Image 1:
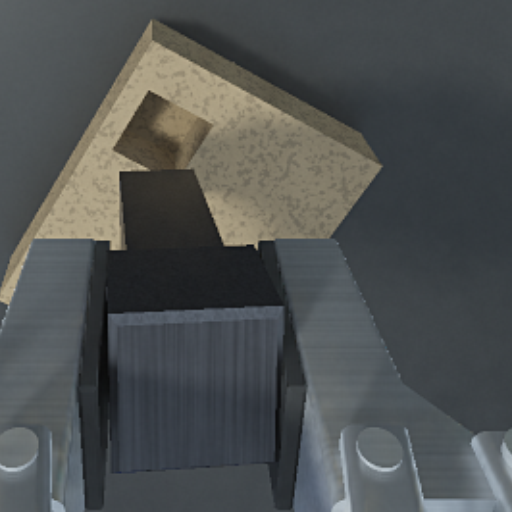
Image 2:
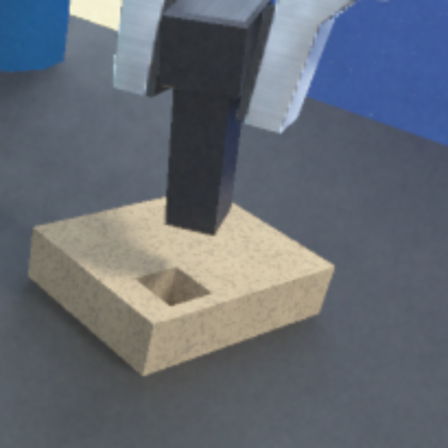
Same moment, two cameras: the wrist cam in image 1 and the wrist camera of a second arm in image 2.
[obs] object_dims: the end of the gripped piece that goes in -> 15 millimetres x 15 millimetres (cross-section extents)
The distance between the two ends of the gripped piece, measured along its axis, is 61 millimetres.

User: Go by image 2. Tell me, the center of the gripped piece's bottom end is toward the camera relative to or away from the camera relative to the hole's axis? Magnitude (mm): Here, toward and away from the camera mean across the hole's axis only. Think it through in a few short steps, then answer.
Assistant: Image 2: tip at (197, 218), hole at (173, 285)
Image 1: tip at (156, 204), hole at (162, 137)
Let g be the gap along the axis, d the offset away from image 2's camera, and s the offset to the right in image 2
s ≈ 2.6 mm
In image 2 it looks 20.4 mm out along the axis: 0.87 g + 0.5 d = 20.4
In image 1 it looks 13.5 mm out along the axis: 0.42 g + 0.89 d + 0.18 s = 13.5
Solving: g = 20.6 mm, d = 4.9 mm
Answer: Away, 4.9 mm
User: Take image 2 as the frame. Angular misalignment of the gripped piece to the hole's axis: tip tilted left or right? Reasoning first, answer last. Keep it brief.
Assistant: Tip at (197, 218)
50 mm back along its center line: (214, 46)
If it were straight, that would be at (237, 40)
The difference has a component of 21.6 px left
At about 3.99 px/mm, that's 21.6 / 3.99 = 5.4 mm
Its rear end leans asin(5.4 / 50) = 6° that way, so its tip points right
Answer: Right
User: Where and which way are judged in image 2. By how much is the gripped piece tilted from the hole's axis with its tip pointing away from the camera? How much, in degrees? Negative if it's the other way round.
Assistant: +7
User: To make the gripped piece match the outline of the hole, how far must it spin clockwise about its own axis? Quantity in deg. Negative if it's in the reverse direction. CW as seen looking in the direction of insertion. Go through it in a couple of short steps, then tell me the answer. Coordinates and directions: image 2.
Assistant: Across its tip, its midline runs from (174, 212) to (221, 223)
Matched to the hole, that would run from (181, 207) to (214, 229)
So it's rolled about 30° counterclockwise
Answer: +30
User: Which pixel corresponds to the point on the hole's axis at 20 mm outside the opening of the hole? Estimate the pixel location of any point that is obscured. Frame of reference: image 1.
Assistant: (163, 179)
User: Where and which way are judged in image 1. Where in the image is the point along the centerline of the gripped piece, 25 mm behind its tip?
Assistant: (168, 260)
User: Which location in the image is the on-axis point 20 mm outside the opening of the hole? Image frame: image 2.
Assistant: (186, 226)
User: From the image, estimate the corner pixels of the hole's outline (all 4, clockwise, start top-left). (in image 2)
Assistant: (133, 278), (176, 266), (213, 293), (170, 306)
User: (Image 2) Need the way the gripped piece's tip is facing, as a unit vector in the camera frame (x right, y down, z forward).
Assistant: [0.02, 0.72, 0.69]
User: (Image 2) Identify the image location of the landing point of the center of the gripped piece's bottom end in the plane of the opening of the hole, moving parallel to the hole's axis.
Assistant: (183, 280)
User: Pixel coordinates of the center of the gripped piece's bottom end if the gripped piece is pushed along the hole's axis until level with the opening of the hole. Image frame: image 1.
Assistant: (156, 158)
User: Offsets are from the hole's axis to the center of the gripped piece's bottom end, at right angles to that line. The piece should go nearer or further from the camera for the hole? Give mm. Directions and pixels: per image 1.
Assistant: Nearer, 5.2 mm.
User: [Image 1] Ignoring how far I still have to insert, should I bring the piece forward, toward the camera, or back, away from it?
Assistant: I should bring it forward.
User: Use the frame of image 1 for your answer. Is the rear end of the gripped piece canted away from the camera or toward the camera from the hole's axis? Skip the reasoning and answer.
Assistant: Toward
